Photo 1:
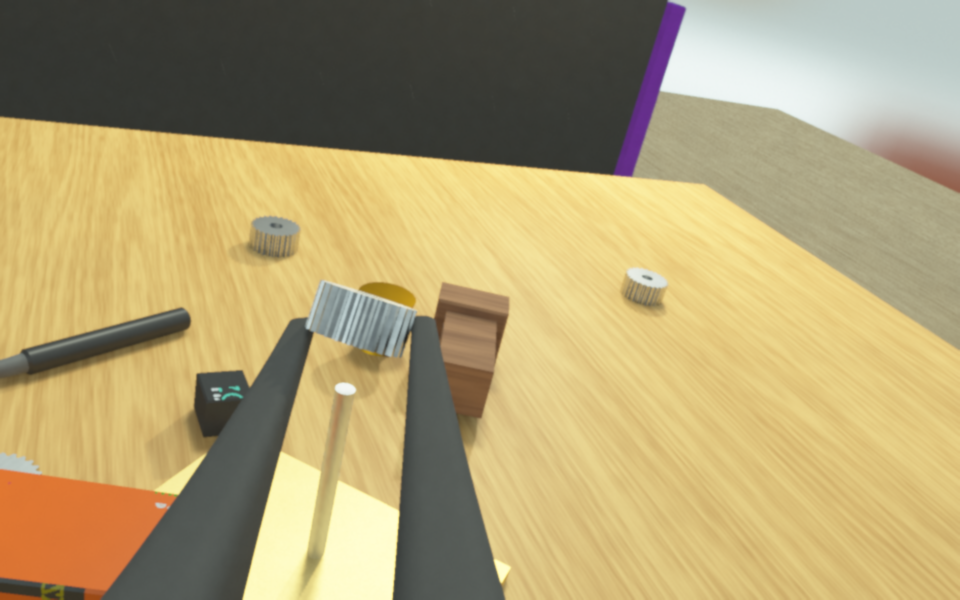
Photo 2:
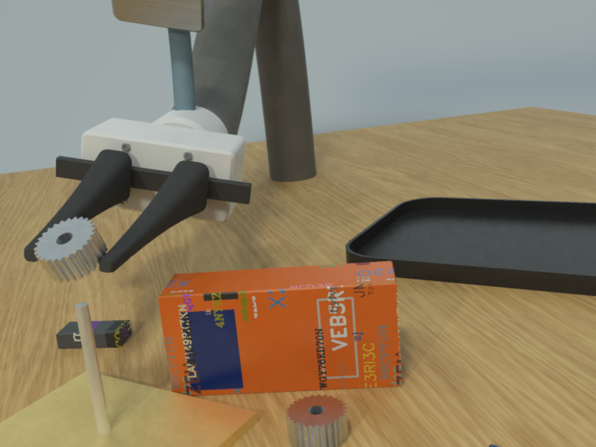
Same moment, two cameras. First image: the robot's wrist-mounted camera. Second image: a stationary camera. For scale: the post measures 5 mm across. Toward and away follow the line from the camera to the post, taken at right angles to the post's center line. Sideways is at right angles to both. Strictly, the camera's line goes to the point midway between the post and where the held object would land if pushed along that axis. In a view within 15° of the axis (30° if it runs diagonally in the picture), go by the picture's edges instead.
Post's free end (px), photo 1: (345, 388)
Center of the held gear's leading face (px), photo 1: (354, 342)
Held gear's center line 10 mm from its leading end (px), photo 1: (367, 301)
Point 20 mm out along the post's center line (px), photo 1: (357, 319)
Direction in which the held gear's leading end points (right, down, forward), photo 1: [-0.31, 0.95, -0.01]
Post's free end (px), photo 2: (81, 304)
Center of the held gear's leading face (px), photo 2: (78, 260)
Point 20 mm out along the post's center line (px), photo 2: (72, 255)
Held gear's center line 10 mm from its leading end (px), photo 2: (66, 241)
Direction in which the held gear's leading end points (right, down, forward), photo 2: [0.23, 0.73, 0.65]
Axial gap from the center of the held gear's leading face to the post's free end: 17 mm
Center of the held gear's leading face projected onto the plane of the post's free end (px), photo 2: (85, 300)
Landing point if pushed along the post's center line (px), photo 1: (343, 399)
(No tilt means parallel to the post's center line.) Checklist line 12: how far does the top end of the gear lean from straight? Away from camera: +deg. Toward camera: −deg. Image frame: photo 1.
26°
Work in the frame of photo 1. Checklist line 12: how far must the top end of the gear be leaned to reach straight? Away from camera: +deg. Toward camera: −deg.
-26°
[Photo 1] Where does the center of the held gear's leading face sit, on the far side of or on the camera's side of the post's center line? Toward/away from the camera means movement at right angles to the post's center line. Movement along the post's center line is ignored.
Camera's side
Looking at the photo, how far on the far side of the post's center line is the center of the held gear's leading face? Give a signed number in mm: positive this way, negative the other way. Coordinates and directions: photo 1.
-5
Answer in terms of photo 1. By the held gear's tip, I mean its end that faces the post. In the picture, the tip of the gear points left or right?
left
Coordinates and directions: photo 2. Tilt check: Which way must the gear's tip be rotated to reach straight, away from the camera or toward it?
The tip must be rotated 21° toward the camera.
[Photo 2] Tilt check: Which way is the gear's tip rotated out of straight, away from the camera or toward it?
The tip is rotated 21° away from the camera.
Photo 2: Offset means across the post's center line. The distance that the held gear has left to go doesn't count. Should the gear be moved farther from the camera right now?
No
